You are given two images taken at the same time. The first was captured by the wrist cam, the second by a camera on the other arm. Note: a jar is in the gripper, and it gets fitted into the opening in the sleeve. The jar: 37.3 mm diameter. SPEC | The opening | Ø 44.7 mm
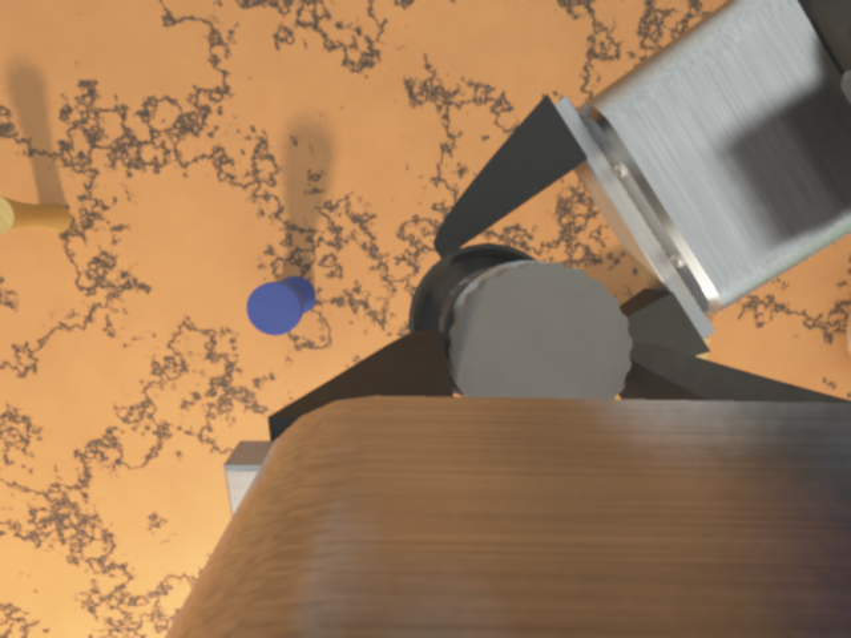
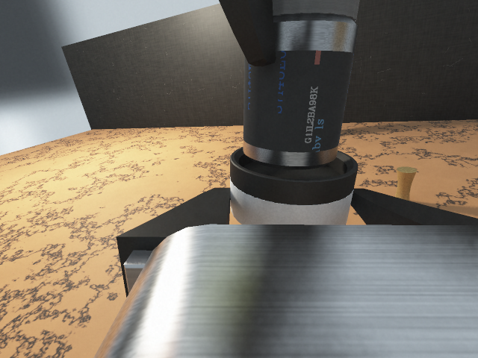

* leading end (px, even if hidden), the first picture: (495, 324)
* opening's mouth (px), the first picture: (487, 323)
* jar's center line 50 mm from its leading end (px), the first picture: (531, 346)
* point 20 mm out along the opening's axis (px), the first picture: (496, 329)
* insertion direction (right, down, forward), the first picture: [0.01, -0.09, 1.00]
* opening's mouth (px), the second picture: (291, 157)
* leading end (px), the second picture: (288, 155)
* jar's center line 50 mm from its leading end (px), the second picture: (300, 12)
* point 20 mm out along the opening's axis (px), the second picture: (296, 108)
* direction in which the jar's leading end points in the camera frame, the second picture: [0.00, 0.92, 0.40]
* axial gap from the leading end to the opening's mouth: 1.2 mm
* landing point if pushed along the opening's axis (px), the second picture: (287, 158)
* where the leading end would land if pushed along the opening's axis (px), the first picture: (495, 324)
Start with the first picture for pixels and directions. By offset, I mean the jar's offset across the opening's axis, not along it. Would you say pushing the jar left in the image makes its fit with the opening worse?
No
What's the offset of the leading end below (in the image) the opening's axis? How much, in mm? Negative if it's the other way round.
0.5
